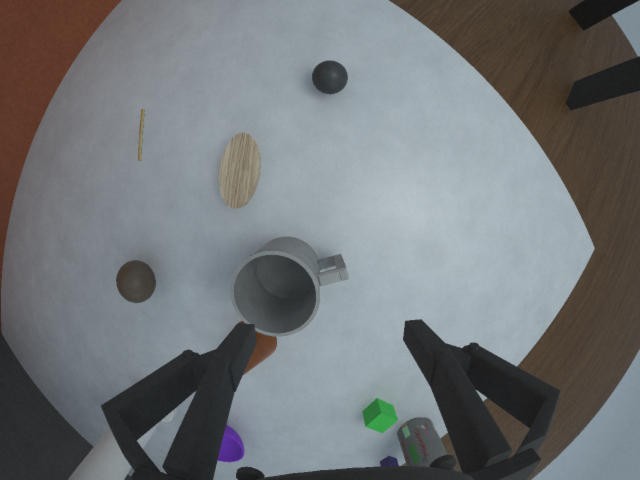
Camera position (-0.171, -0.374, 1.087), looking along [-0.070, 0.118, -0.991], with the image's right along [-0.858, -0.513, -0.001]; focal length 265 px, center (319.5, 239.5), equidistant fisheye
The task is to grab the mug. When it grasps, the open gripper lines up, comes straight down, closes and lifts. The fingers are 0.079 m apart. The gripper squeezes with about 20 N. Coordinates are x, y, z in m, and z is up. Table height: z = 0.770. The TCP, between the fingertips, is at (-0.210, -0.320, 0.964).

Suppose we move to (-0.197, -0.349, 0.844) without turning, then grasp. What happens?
A finger hits the mug on the way in.

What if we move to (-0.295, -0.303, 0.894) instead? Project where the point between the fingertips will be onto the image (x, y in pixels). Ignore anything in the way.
(400, 351)

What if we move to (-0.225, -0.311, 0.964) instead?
(345, 358)
